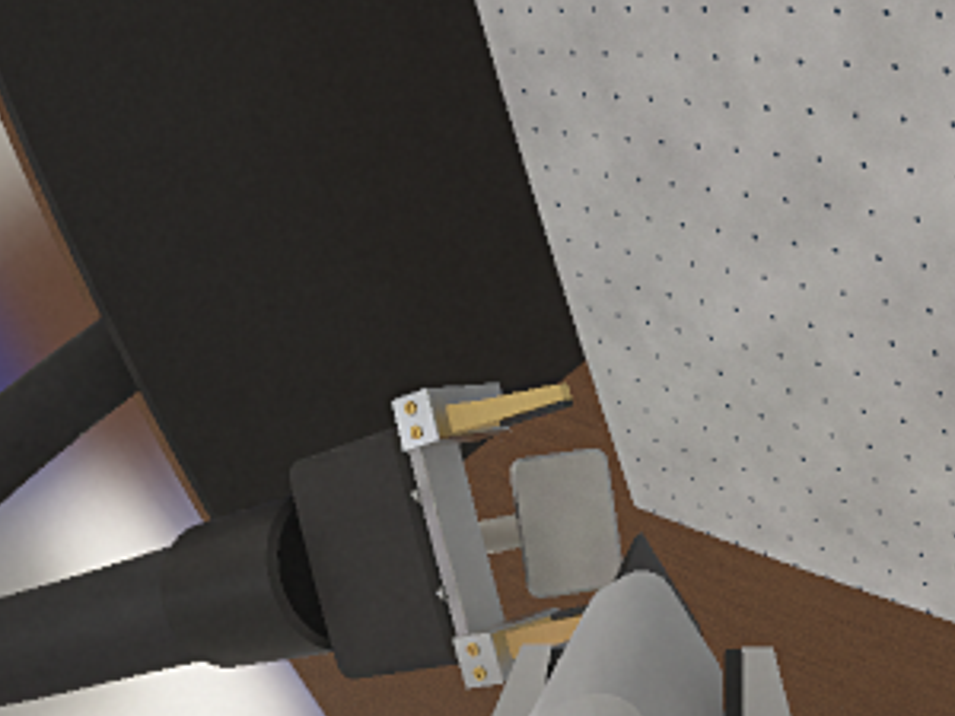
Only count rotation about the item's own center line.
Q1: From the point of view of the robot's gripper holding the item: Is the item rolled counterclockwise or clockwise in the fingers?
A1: counterclockwise

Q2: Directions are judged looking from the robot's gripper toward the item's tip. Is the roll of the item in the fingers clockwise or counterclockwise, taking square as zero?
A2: counterclockwise
